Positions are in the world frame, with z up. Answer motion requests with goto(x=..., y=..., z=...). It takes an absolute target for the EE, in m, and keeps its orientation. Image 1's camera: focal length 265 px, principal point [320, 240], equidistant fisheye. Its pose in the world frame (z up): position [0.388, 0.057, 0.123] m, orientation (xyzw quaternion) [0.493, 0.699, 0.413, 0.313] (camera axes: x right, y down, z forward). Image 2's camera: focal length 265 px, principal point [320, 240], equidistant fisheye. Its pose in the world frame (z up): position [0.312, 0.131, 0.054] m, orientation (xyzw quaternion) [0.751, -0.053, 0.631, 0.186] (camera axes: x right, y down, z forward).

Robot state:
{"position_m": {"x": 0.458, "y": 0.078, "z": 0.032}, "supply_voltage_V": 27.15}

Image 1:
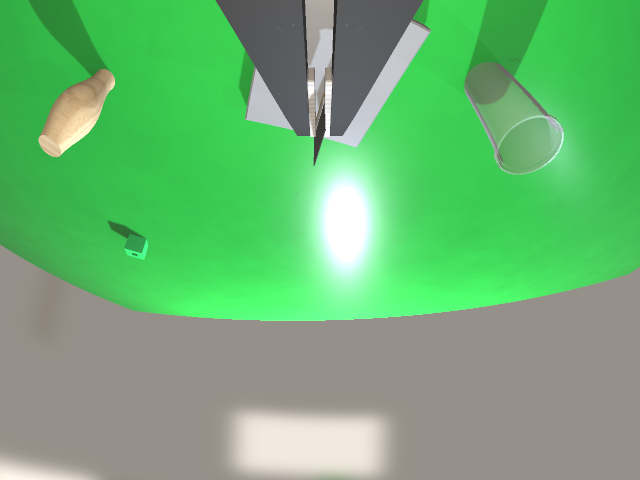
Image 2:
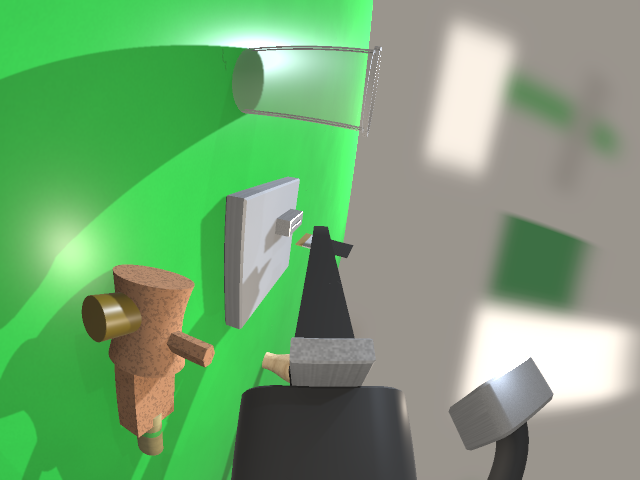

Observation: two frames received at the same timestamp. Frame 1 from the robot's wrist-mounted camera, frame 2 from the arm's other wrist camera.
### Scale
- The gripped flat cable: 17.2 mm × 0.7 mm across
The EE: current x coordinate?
0.458 m

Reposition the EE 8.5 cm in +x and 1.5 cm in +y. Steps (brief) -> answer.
Now at {"x": 0.458, "y": 0.078, "z": 0.032}
Move by {"x": 0.085, "y": 0.015, "z": 0.000}
x: 0.458 + 0.085 = 0.543
y: 0.078 + 0.015 = 0.093
z: 0.032 + 0.000 = 0.032
Answer: goto(x=0.543, y=0.093, z=0.032)
